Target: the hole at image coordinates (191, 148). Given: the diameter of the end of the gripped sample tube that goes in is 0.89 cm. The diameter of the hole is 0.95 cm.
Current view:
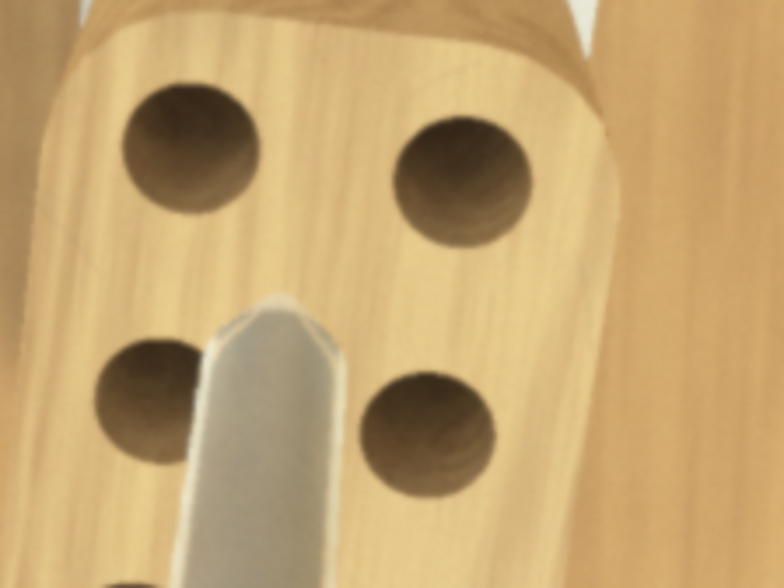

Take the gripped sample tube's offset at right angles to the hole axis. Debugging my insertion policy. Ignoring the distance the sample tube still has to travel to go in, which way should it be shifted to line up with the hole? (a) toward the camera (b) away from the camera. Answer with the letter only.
a
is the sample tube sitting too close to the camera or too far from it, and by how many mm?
too far from the camera, 6.4 mm
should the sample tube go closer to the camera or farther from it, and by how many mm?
closer to the camera, 6.4 mm
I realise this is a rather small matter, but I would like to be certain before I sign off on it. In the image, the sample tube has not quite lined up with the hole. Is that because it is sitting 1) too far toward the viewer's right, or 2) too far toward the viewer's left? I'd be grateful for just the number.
1
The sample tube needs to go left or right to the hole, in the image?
Left
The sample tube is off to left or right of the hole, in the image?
Right
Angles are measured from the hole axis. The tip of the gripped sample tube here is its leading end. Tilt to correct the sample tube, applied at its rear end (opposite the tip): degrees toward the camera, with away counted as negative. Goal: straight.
8°
